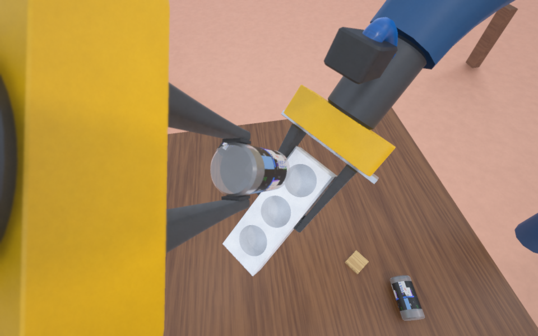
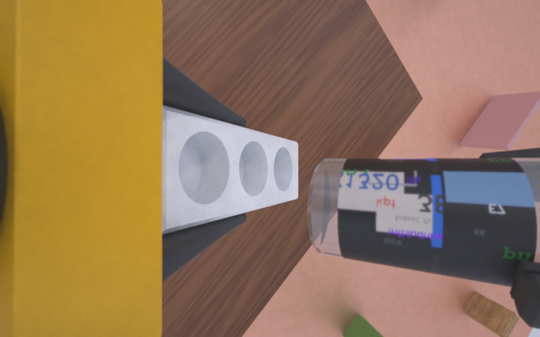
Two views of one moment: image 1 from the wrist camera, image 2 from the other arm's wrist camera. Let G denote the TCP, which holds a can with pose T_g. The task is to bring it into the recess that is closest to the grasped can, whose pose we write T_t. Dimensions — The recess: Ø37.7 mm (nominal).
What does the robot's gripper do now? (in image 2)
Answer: Move the can 15.2 mm toward the top of the picture and 1.5 mm further from the camera. Then guide it straight in.
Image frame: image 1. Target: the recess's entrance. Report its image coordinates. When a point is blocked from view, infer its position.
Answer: (300, 180)
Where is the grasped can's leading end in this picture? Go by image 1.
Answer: (271, 170)
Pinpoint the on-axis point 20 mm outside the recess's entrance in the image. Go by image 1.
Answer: (295, 181)
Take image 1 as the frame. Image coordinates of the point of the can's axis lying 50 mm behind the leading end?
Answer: (245, 169)
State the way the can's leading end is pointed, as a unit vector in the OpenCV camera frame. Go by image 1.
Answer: [0.40, 0.01, 0.91]
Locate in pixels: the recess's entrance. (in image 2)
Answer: (207, 167)
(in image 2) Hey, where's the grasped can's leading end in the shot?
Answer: (320, 204)
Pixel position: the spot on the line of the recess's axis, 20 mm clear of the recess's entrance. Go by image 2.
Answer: (239, 167)
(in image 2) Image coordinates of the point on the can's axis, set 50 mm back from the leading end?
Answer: (482, 218)
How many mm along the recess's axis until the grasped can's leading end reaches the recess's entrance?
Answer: 60.4 mm
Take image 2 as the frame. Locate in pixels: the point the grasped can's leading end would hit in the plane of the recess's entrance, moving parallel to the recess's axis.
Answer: (204, 197)
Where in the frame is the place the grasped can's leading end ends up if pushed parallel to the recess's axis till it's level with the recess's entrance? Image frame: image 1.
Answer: (291, 170)
